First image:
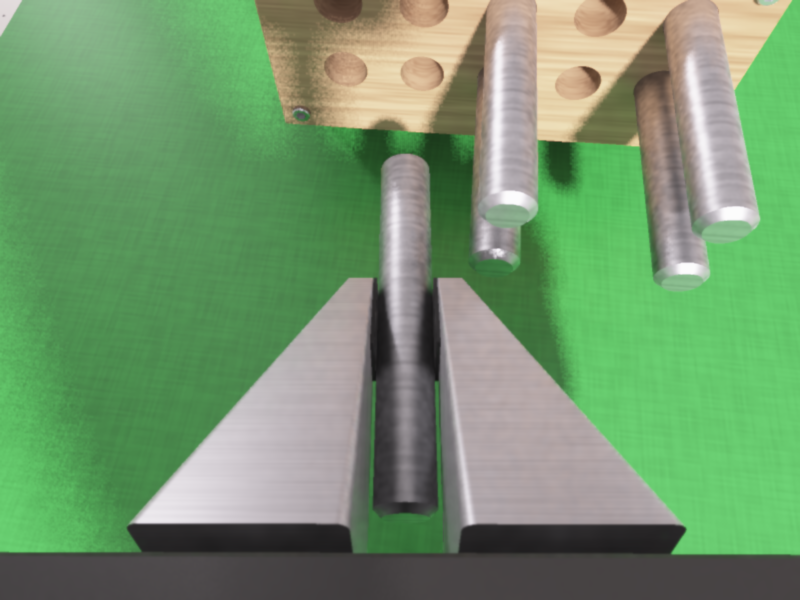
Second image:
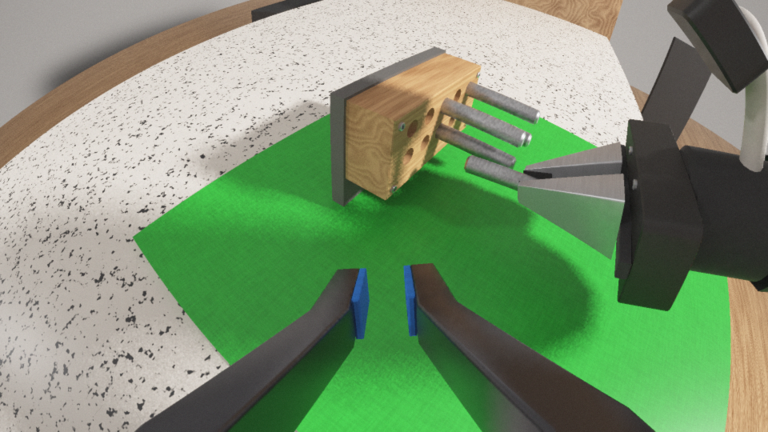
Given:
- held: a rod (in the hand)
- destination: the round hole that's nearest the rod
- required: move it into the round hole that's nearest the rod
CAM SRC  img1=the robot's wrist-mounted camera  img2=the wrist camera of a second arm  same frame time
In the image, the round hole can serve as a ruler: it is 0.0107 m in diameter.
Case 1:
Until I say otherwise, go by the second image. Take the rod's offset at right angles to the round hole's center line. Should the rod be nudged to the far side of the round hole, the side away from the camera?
Yes

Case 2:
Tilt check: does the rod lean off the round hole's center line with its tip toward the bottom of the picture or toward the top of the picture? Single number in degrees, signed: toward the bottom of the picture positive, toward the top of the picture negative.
7

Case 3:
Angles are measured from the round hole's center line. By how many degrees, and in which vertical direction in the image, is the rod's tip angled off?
7° down

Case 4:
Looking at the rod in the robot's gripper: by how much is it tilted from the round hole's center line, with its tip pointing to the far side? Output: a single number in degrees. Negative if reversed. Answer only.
-1

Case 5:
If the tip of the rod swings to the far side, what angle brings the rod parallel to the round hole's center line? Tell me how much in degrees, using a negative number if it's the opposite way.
1
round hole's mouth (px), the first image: [422, 74]
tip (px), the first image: [405, 166]
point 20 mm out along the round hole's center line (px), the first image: [415, 138]
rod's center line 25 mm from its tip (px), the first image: [405, 259]
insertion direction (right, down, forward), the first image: [0.09, -0.89, 0.44]
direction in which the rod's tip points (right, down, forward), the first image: [0.00, -0.86, 0.51]
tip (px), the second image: [466, 162]
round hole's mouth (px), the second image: [424, 142]
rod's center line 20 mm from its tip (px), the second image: [499, 174]
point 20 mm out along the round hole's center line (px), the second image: [454, 156]
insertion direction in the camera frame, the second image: [-0.81, -0.47, 0.35]
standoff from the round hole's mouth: 29 mm
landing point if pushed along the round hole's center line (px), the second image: [423, 142]
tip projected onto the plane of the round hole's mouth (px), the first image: [416, 71]
